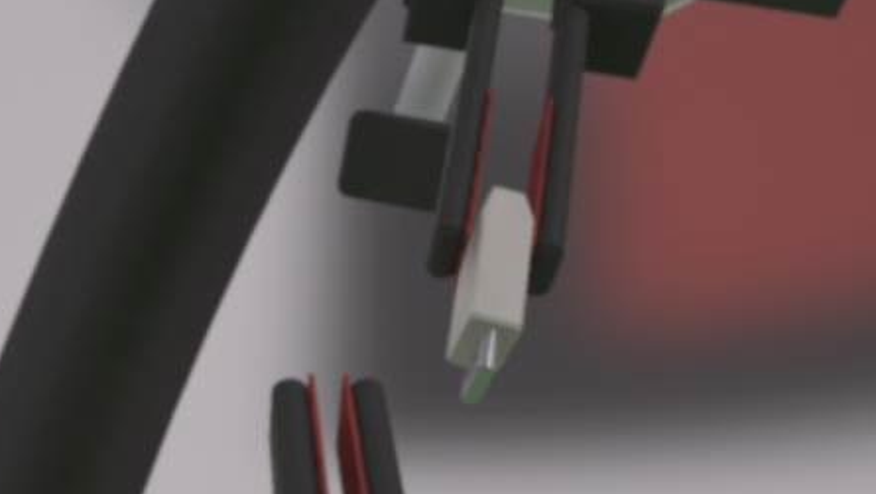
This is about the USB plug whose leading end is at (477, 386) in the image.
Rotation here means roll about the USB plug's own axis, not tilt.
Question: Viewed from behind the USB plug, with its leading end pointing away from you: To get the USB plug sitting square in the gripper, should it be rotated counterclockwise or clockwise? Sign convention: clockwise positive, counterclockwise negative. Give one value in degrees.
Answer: +7
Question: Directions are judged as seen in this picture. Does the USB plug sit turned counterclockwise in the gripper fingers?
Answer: no
